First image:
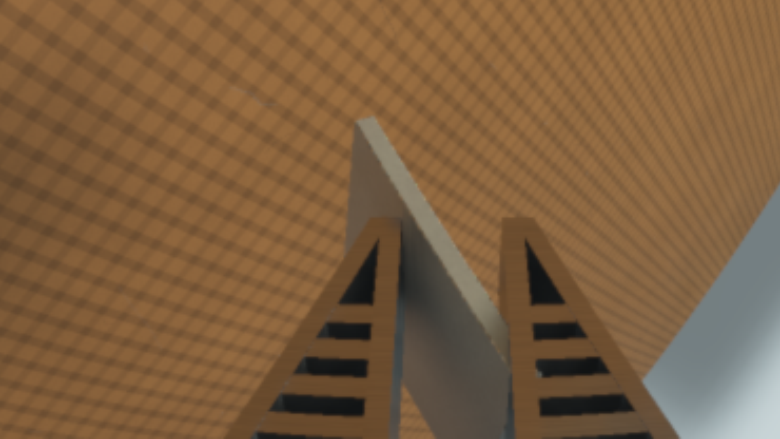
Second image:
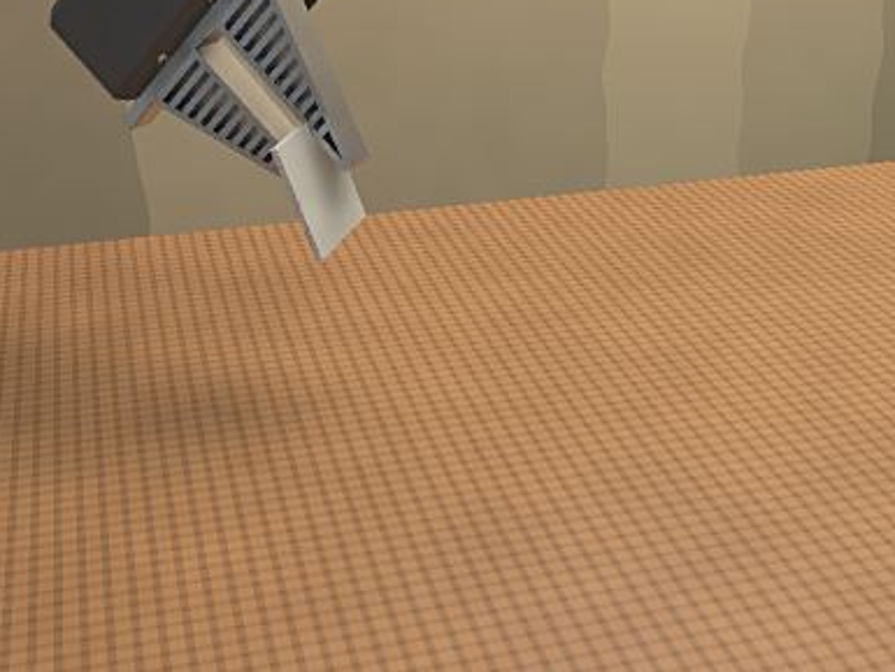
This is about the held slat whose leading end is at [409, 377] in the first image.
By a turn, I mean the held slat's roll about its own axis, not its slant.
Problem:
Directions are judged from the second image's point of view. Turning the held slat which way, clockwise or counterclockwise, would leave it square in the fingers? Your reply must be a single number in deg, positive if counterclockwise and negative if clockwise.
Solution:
29
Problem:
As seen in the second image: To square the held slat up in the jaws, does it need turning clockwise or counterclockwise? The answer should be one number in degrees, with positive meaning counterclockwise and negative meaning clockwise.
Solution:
29
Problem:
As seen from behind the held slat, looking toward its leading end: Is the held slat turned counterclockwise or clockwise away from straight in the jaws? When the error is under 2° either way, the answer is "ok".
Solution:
Counterclockwise
